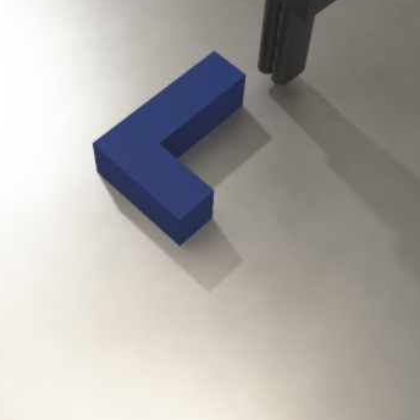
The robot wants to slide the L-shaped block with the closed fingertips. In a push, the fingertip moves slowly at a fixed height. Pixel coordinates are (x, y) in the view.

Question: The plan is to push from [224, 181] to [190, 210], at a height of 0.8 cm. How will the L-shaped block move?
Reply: It slides, and turns clockwise by about 20° (seen from above).
